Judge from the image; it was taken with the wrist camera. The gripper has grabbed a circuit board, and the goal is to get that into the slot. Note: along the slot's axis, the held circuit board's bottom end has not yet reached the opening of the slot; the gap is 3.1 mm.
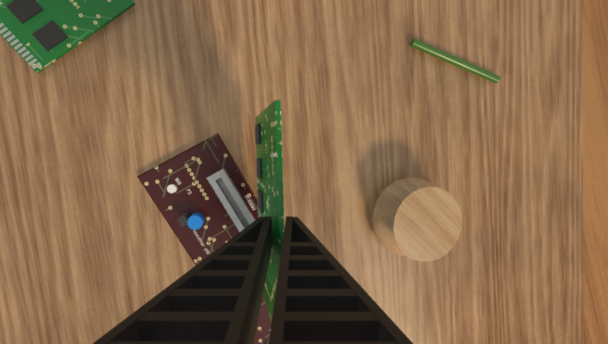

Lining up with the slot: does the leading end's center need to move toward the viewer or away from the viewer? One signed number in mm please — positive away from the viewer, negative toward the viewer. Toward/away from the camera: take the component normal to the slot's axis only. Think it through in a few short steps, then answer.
Leading end at (259,203), slot at (261,249)
Gap along the axis ≈ 3.1 mm
Pushed straight in, it lands at (258,202)
Its miss has a component of 46.9 px toward the viewer
Scale that way ≈ 1.98 px/mm
Offset = 46.9 / 1.98 = 23.7 mm
So: +23.7
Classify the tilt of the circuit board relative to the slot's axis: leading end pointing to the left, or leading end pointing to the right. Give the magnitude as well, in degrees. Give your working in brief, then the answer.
Leading end at (259,203)
50 mm back along its center line: (280,232)
If it were straight, that would be at (265,233)
The difference has a component of 15.0 px to the right
At about 3.26 px/mm, that's 15.0 / 3.26 = 4.6 mm
Its tail end leans asin(4.6 / 50) = 5° that way, so its leading end points to the left
So: 5° left
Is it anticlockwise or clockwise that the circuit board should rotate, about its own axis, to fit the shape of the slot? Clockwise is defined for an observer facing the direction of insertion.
anticlockwise
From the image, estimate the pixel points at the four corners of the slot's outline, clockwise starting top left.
(215,181), (221,178), (302,312), (297,315)
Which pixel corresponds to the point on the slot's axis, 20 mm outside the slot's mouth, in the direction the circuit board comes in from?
(263,265)
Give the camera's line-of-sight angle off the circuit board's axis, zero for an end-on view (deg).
13
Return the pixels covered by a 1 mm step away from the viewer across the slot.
1.9
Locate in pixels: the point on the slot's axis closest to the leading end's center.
(261,252)
